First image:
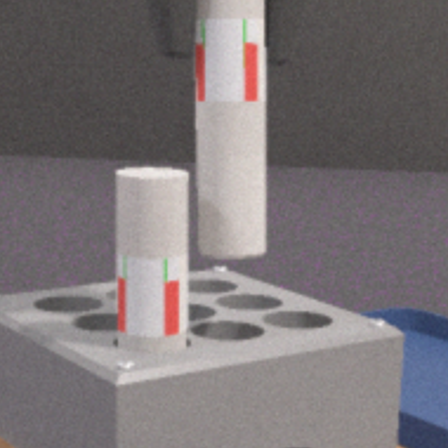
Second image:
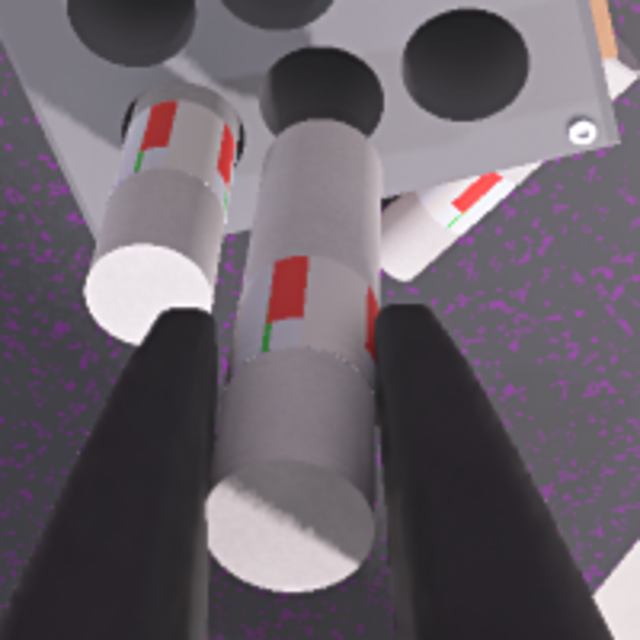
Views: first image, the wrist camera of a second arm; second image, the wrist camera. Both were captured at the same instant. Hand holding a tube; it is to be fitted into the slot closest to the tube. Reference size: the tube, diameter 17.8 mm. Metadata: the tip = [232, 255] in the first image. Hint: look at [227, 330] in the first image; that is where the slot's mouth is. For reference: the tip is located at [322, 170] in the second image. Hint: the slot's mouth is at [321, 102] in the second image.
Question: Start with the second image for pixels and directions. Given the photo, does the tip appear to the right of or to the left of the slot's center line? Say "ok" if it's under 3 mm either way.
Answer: ok
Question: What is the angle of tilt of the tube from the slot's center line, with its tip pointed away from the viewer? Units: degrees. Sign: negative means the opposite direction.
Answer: 4
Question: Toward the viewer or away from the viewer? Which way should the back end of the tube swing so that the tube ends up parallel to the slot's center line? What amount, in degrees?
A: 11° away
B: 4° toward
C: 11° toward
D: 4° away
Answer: D
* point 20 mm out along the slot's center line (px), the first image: [229, 257]
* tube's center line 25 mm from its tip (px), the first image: [231, 159]
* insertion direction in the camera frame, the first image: [-0.03, 0.95, 0.32]
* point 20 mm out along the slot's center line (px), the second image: [316, 168]
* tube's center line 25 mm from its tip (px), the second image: [314, 256]
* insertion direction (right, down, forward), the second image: [0.04, -0.57, 0.82]
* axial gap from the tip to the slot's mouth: 21 mm
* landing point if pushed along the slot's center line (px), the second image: [326, 101]
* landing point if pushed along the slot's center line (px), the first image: [230, 330]
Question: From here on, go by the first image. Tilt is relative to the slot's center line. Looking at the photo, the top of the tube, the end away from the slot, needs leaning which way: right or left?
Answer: right
